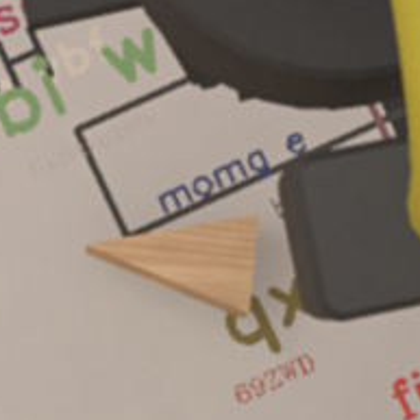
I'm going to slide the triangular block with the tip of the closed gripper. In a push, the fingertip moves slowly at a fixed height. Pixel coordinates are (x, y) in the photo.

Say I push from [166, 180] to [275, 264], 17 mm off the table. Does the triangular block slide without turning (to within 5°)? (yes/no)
no
